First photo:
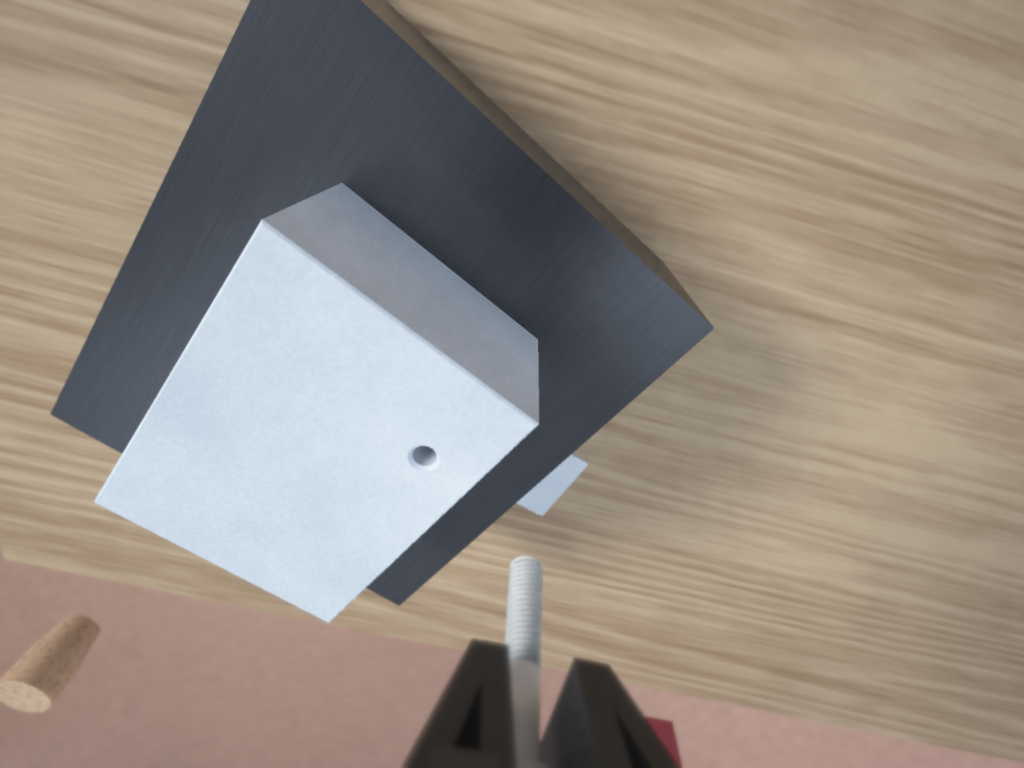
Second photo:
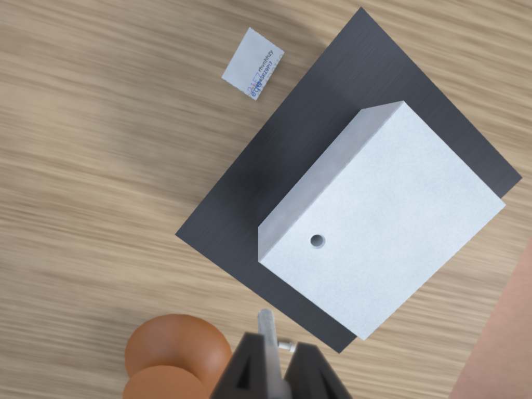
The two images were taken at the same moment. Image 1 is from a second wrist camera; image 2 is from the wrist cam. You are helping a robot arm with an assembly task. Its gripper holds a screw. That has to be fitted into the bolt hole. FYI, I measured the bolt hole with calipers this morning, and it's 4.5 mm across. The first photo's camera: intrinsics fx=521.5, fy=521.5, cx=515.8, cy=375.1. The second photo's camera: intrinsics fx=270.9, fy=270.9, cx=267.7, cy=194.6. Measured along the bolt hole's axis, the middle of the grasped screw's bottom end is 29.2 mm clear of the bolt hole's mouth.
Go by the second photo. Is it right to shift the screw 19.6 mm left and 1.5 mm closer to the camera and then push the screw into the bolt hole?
Not yet. That move goes the wrong way. Tilt the screw's back end 2.3° left and 3.7° farther from the camera, pivoting on its leading end. Shift the screw 19.6 mm right and 1.5 mm closer to the camera. Then slide it straight in.
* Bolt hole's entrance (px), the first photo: (423, 458)
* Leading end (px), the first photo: (526, 565)
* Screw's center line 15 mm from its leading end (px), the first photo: (520, 696)
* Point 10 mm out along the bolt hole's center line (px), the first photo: (412, 496)
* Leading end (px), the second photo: (265, 315)
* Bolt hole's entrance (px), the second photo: (317, 241)
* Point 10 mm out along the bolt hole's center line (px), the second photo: (324, 254)
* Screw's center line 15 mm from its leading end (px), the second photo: (269, 363)
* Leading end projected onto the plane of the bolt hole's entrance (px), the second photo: (263, 259)
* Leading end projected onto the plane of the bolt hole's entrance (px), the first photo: (528, 429)
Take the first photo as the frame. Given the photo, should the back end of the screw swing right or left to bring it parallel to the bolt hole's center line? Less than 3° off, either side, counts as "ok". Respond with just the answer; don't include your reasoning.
ok
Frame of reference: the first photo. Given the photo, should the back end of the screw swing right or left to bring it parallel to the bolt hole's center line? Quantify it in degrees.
0.6° right
